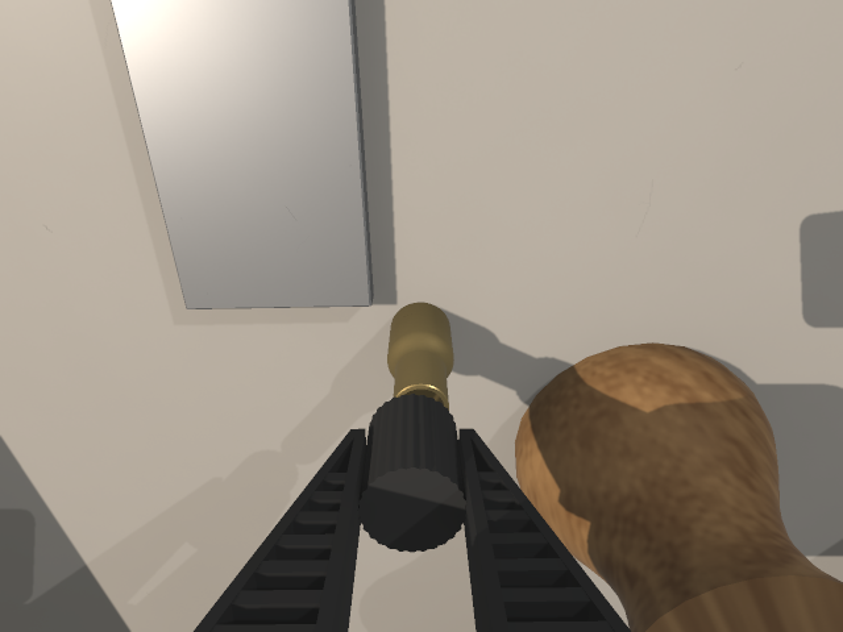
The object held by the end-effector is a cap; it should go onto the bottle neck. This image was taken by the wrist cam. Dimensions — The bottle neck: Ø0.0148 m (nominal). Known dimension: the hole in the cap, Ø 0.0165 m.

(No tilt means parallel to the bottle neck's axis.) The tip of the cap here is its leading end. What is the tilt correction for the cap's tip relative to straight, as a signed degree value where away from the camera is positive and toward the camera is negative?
-3.7°

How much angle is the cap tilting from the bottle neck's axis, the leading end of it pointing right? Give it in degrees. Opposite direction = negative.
-0.7

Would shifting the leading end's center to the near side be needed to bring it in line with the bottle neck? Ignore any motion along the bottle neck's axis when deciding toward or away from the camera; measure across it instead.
No
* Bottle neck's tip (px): [420, 408]
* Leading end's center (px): [412, 431]
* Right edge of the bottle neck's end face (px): [449, 408]
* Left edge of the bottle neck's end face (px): [392, 408]
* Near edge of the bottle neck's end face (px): [421, 384]
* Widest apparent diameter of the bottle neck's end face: 57 px
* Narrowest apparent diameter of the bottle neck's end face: 46 px
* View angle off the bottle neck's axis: 36.5 degrees
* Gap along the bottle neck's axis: 10.1 mm
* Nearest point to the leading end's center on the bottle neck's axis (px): [420, 433]
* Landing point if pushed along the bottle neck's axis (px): [413, 406]
